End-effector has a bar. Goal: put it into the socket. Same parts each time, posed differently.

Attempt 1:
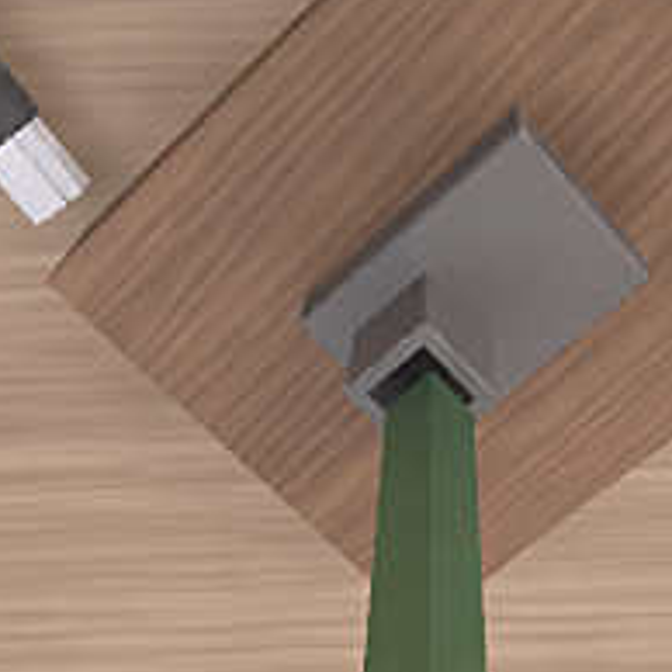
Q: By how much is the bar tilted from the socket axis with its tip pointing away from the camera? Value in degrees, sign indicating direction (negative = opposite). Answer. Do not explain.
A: 0

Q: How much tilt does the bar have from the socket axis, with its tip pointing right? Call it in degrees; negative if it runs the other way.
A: 0

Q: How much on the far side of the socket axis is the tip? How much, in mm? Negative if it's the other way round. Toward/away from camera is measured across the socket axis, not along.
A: 1.1
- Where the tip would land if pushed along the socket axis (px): [430, 403]

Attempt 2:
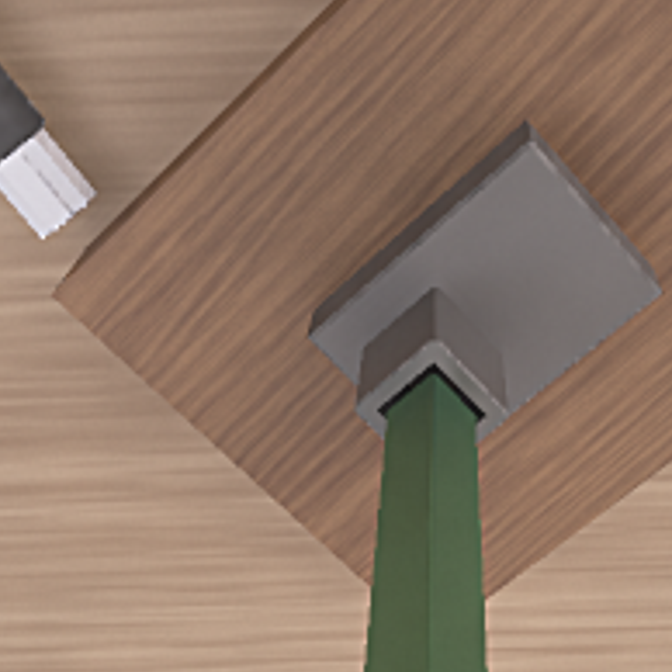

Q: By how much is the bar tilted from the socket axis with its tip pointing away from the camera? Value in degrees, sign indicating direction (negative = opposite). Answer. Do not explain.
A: 0

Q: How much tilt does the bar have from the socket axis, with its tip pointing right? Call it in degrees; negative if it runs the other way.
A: 0

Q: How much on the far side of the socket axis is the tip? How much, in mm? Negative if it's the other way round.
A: 0.0
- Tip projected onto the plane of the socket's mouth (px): [431, 413]

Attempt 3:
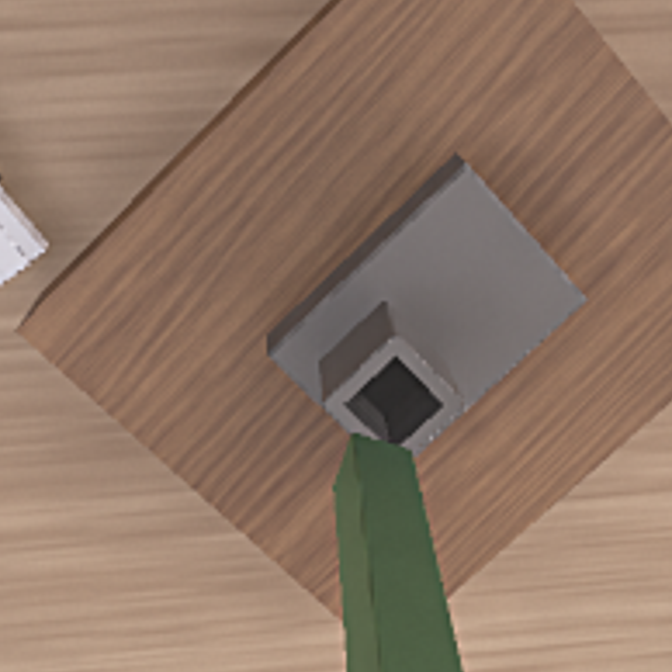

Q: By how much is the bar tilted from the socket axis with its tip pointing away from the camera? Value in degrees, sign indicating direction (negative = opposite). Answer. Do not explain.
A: 0

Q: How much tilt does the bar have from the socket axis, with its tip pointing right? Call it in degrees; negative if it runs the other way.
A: 1

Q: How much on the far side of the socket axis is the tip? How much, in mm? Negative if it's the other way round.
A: 3.1
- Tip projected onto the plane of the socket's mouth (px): [364, 430]

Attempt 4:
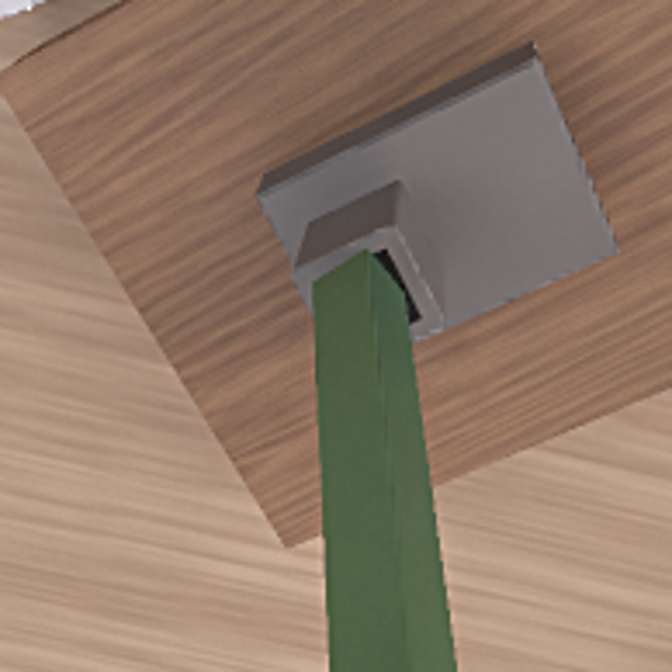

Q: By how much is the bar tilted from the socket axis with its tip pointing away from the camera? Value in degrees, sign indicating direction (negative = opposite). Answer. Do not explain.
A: -11

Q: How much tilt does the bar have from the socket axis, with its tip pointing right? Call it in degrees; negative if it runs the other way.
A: -8

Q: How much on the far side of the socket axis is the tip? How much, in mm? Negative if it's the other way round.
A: -2.8
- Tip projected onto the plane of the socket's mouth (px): [360, 280]

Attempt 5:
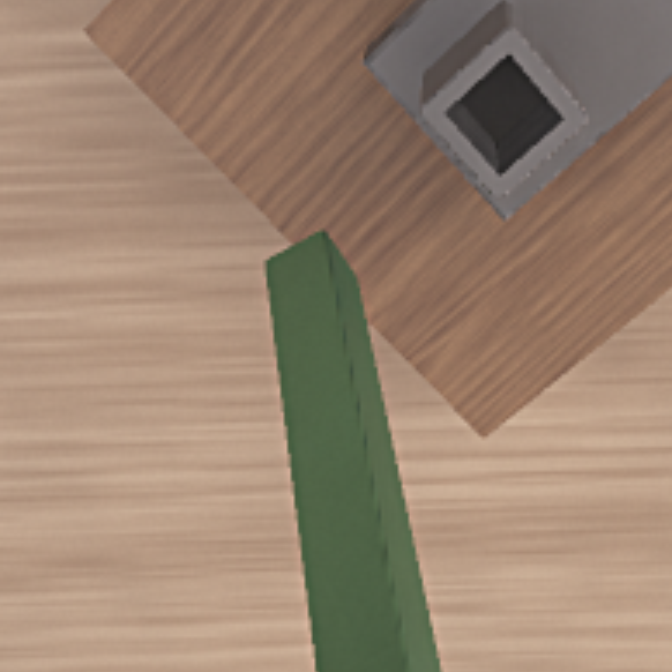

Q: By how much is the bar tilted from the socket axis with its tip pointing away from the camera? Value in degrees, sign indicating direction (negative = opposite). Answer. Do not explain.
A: -13

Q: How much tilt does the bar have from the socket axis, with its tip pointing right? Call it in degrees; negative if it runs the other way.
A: -11

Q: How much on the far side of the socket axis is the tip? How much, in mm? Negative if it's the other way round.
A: 21.9
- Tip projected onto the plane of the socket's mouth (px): [316, 250]

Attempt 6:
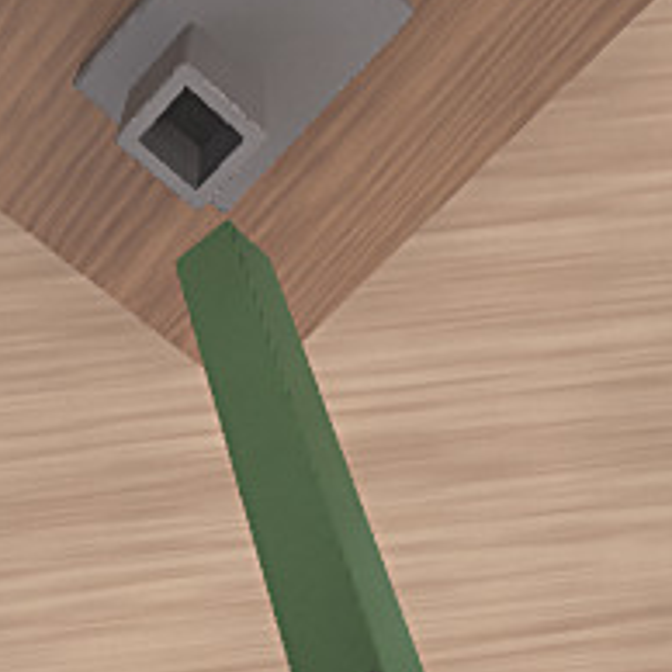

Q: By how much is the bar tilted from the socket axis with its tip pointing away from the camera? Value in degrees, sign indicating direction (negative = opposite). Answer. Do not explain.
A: -8

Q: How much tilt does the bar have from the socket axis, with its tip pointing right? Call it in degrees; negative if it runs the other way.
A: -13

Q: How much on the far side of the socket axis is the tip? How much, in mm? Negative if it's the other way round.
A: 3.8
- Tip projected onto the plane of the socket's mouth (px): [230, 169]

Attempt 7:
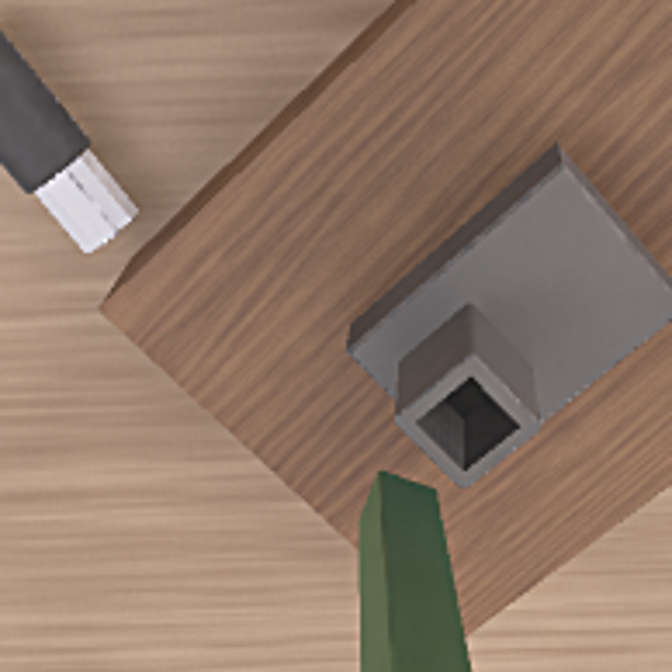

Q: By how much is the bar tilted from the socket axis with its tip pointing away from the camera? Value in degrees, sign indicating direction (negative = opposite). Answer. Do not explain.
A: 10

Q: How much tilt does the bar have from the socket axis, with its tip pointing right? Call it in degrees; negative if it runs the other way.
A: -4

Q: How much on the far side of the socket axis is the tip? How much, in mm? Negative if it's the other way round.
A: 9.7
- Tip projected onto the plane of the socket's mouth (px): [399, 477]

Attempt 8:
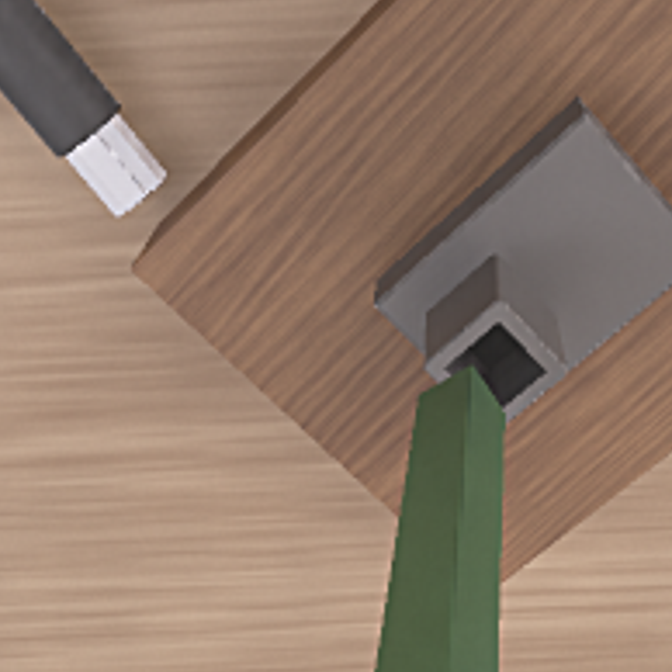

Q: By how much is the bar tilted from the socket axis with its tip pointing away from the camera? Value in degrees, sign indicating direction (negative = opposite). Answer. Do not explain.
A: -1

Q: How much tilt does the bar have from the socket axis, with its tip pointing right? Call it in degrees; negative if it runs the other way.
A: 3

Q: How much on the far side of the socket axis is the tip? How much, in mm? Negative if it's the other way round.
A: -2.0
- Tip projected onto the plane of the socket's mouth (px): [460, 360]
